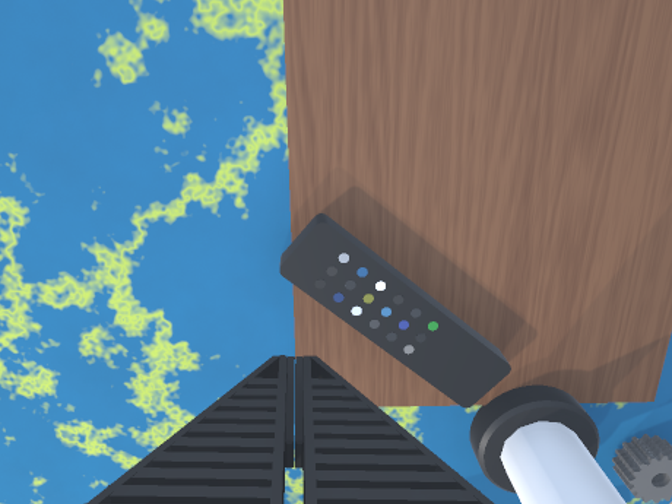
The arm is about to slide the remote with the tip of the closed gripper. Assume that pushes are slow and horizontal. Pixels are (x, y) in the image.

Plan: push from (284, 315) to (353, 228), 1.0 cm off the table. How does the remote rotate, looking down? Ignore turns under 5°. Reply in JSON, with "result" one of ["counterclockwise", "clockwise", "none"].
{"result": "clockwise"}
